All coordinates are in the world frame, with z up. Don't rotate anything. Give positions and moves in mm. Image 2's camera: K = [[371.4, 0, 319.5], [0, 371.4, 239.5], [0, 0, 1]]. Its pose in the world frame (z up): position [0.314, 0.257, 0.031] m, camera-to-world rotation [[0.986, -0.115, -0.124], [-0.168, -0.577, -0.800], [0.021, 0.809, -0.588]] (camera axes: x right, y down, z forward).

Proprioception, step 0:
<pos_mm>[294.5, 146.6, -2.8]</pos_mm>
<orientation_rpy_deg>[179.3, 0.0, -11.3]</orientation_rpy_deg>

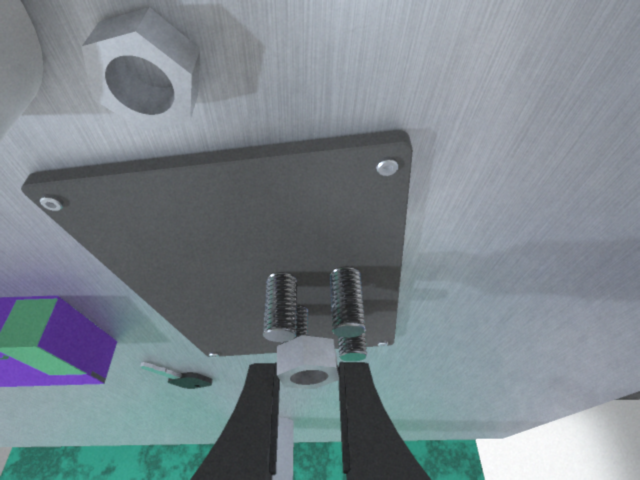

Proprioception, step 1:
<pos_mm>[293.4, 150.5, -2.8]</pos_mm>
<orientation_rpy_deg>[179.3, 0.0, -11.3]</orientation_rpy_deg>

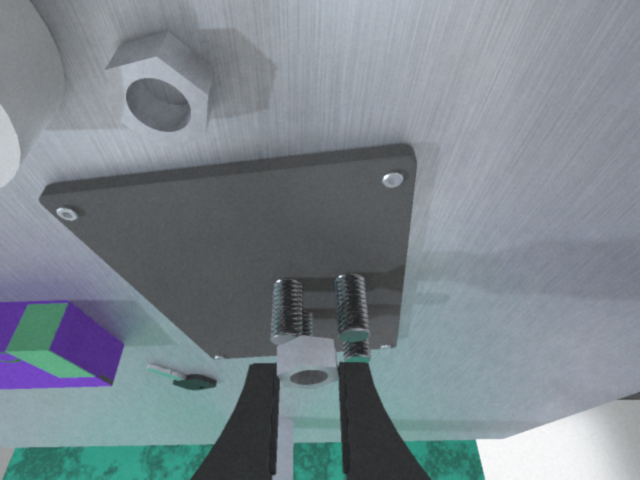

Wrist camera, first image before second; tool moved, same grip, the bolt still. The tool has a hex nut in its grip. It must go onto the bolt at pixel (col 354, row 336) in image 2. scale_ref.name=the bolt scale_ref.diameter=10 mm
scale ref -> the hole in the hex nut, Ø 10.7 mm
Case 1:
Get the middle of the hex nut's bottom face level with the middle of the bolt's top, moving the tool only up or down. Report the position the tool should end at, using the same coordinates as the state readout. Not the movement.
[293.4, 150.5, -6.5]

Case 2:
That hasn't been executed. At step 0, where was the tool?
[294.5, 146.6, -2.8]

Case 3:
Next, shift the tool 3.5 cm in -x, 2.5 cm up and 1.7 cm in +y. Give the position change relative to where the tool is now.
[-35.0, 17.0, 25.0]
